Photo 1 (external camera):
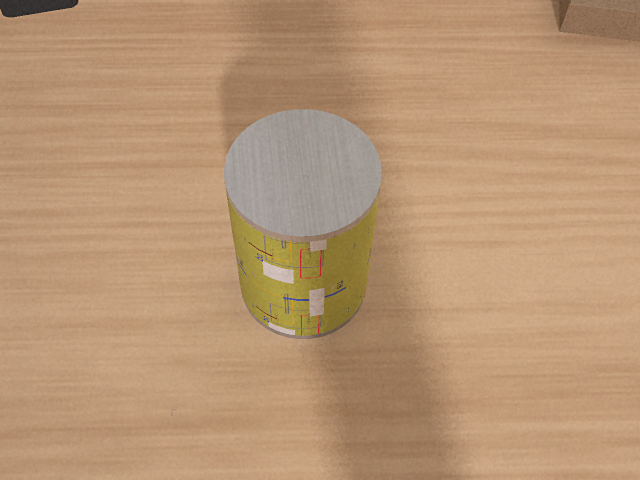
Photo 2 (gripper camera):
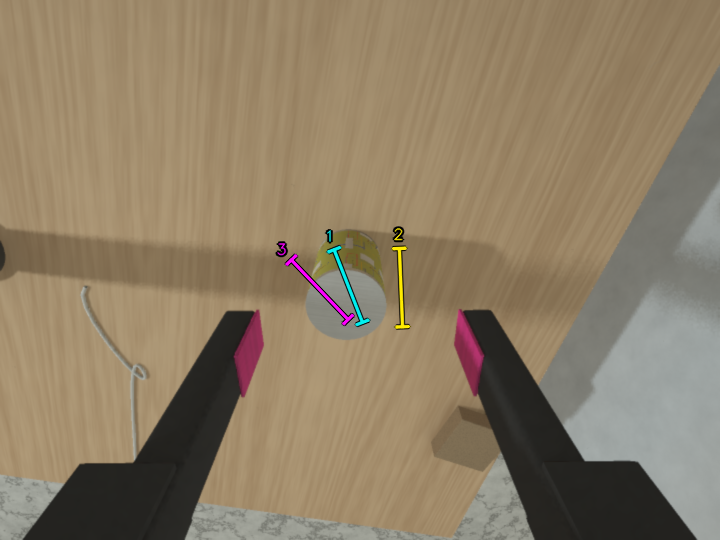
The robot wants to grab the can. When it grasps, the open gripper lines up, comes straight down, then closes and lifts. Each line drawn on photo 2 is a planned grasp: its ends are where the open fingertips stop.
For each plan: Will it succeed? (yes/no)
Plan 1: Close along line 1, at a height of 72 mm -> yes
